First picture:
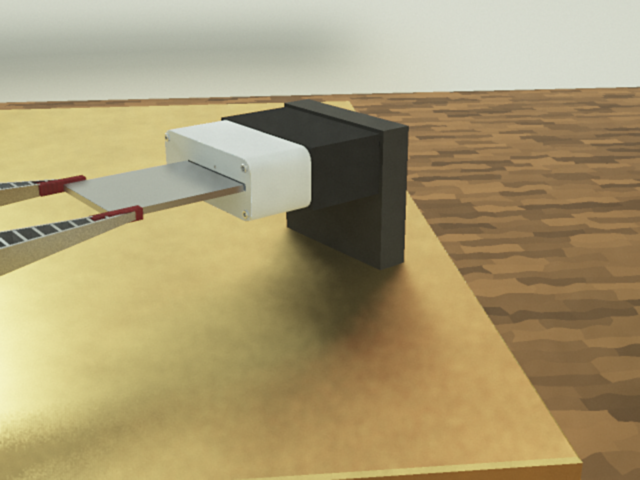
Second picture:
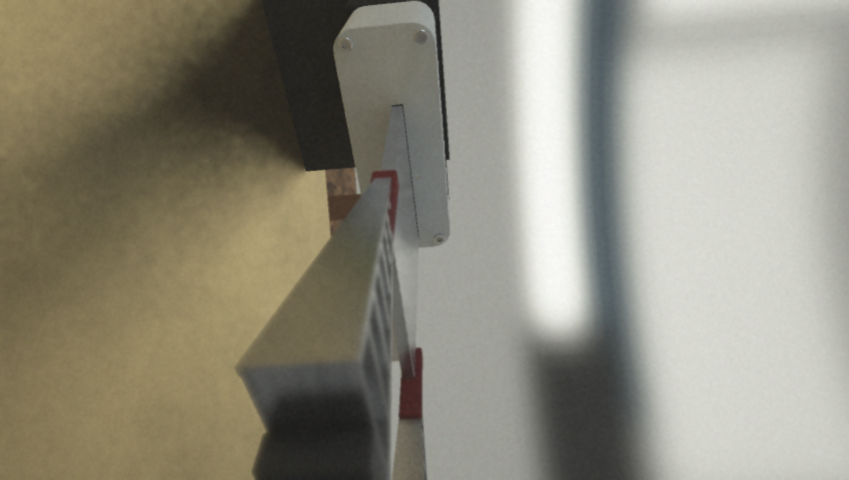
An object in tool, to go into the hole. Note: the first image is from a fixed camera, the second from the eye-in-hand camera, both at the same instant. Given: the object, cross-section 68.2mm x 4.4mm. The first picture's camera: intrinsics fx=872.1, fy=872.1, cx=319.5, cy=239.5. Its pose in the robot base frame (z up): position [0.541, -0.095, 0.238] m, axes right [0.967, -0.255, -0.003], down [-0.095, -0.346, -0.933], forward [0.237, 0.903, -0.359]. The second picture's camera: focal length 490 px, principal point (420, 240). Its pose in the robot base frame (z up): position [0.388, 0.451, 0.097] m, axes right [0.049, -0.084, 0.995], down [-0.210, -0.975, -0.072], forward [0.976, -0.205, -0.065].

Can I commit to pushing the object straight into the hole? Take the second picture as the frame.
Yes. It's lined up and straight, so slide it straight in.
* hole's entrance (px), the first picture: (215, 174)
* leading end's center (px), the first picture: (213, 175)
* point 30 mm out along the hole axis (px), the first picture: (173, 183)
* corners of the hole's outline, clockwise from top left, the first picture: (188, 159), (245, 183), (245, 191), (188, 166)
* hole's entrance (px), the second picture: (406, 177)
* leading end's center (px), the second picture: (406, 179)
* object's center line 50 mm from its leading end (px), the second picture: (401, 243)
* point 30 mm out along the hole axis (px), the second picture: (403, 212)
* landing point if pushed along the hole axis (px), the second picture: (406, 177)
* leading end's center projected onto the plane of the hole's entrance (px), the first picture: (215, 174)
